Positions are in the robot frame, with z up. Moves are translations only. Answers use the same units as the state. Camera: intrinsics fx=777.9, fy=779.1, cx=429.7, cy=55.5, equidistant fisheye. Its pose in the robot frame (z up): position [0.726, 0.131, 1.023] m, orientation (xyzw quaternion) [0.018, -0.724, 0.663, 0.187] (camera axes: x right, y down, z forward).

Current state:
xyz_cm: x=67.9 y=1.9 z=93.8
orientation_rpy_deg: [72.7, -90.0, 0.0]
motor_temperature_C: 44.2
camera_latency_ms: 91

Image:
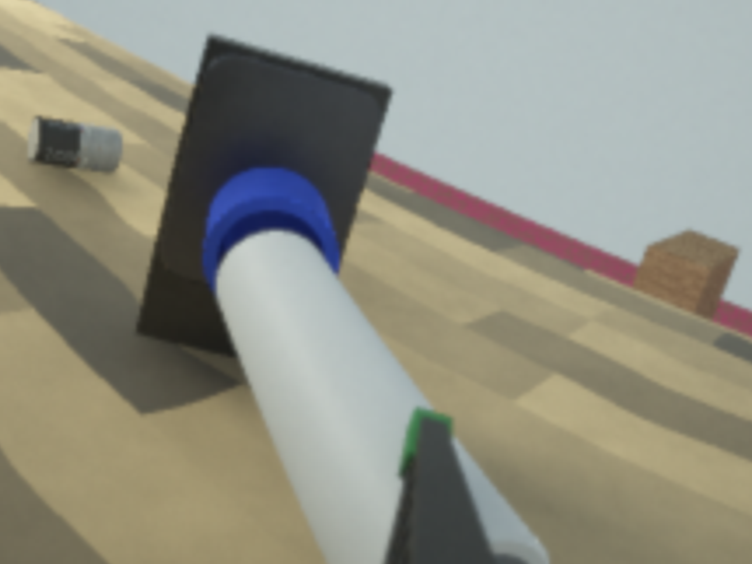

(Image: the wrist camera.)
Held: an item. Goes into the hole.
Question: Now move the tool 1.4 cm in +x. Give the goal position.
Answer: x=69.3 y=1.9 z=93.8

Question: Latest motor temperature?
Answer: 44.2 C

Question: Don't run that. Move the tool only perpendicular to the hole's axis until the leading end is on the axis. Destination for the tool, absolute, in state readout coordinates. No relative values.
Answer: x=67.9 y=1.9 z=93.9
